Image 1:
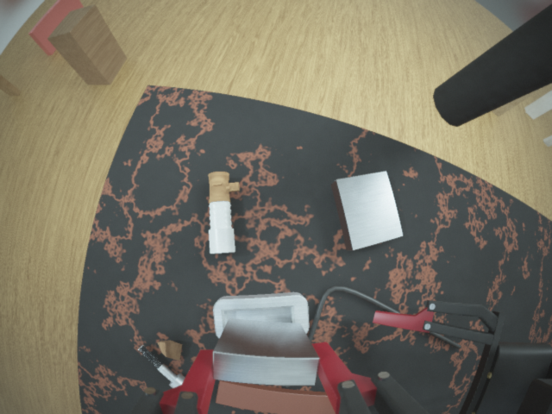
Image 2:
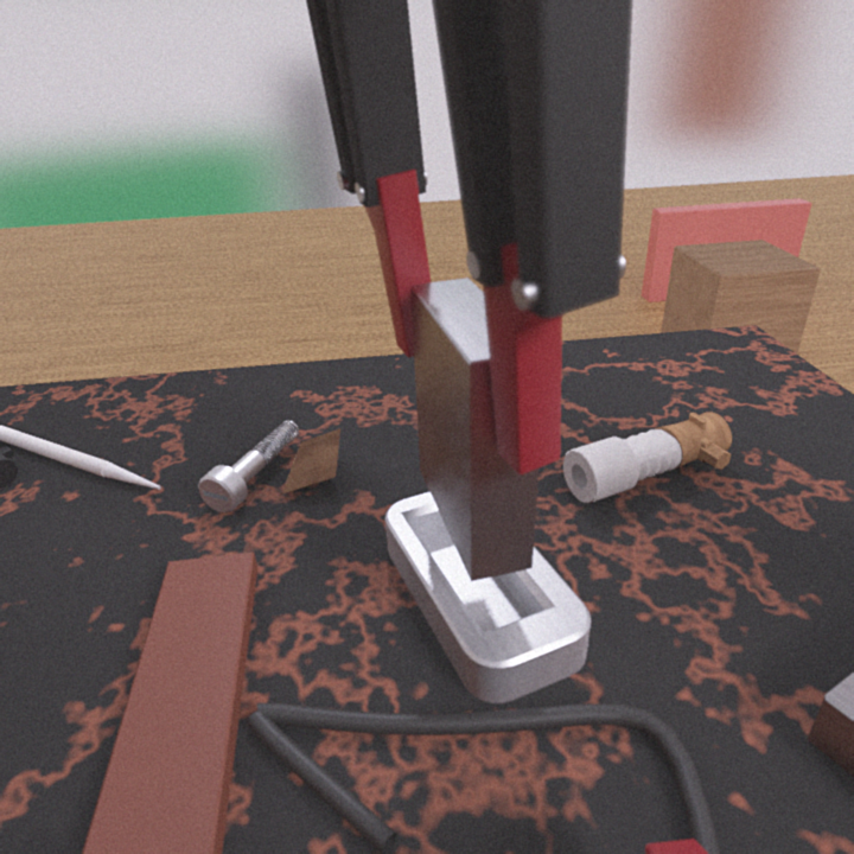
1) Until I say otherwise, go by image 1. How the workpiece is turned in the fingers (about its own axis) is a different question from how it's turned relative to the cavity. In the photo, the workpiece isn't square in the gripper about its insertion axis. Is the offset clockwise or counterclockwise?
Clockwise

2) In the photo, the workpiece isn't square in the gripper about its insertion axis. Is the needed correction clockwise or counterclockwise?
Counterclockwise

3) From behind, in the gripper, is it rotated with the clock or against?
with

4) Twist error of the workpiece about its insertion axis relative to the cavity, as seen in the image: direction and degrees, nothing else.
clockwise 9°

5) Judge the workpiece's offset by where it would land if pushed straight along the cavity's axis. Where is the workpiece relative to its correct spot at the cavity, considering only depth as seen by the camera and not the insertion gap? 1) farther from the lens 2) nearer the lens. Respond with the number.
1

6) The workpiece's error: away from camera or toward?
Away from the camera.

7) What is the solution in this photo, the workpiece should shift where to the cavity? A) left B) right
A
